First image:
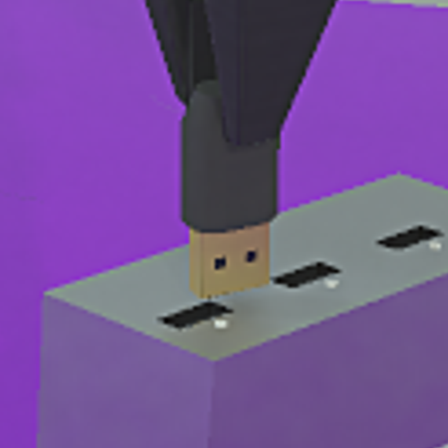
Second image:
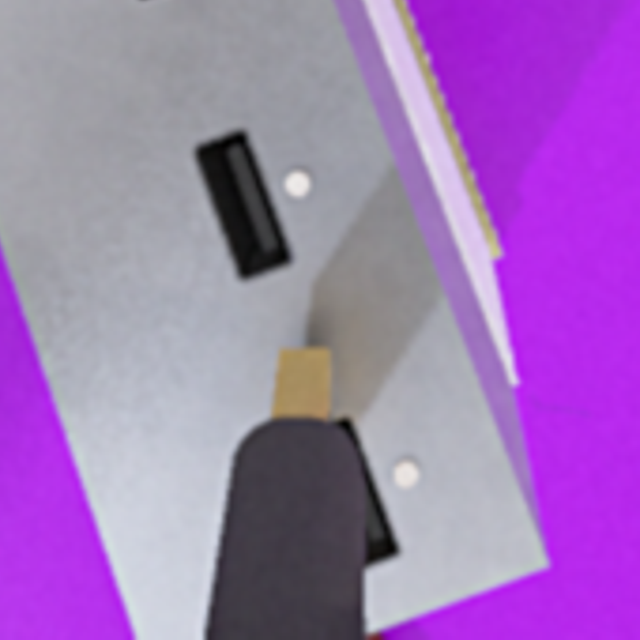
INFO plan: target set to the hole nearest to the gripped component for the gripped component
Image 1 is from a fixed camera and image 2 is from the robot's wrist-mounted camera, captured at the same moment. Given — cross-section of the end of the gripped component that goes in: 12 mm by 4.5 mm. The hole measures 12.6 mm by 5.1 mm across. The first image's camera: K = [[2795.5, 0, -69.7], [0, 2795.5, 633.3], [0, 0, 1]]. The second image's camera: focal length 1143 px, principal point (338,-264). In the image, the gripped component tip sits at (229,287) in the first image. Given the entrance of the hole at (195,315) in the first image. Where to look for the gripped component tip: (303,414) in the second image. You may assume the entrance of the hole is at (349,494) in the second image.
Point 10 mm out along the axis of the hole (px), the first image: (199,255)
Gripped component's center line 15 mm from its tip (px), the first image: (229,199)
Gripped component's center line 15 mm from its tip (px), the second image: (294,537)
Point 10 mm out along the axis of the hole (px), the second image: (344,567)
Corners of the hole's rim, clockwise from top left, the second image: (296,434), (350,413), (402,554), (348,575)
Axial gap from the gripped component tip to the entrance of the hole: 2 mm
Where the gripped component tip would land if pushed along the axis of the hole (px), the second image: (305,401)
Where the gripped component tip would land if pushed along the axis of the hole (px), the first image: (228,300)

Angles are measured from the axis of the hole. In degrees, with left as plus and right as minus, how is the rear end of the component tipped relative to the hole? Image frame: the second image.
-3°

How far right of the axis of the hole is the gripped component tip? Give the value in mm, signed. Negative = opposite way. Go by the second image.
-5

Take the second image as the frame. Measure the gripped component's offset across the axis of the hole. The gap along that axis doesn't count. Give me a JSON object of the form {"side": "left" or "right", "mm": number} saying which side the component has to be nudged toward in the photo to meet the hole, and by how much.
{"side": "right", "mm": 5}

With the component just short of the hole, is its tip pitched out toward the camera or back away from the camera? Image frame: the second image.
Out toward the camera

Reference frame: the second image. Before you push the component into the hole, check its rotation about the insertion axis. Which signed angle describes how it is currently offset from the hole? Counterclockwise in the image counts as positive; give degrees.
-22°

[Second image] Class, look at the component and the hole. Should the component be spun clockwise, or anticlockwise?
anticlockwise

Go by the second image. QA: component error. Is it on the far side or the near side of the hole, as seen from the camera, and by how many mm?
Near side, 7 mm

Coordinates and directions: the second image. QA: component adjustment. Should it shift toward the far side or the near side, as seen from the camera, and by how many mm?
Far side, 7 mm

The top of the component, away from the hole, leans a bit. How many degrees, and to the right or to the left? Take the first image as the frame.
4° to the left
